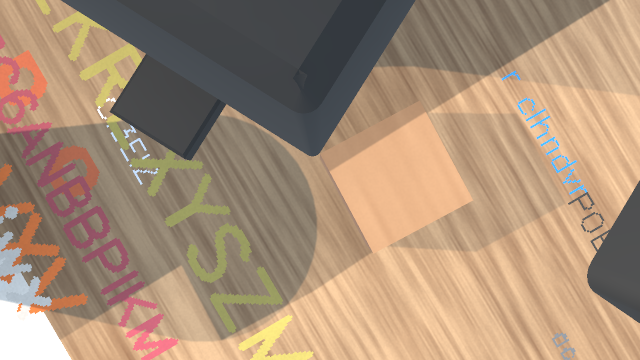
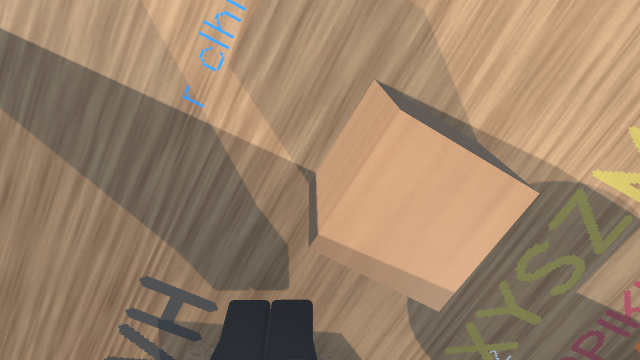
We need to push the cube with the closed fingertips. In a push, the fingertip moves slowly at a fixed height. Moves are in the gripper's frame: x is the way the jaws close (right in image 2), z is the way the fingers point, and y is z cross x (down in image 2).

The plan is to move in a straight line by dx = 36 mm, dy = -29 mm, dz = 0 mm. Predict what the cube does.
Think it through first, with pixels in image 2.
The push goes from (271, 322) to (419, 224).
In image 2, it goes mostly right.
The center of mass is at (404, 187). Projected to the push's height, it's at (400, 180).
The push's line passes below the center of mass.
Pushing right, below the center of mass, turns it counterclockwise.
Answer: It slides, and turns counterclockwise by about 30° (seen from above).

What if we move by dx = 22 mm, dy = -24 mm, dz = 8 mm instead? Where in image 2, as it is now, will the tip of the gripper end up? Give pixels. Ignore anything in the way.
(354, 226)
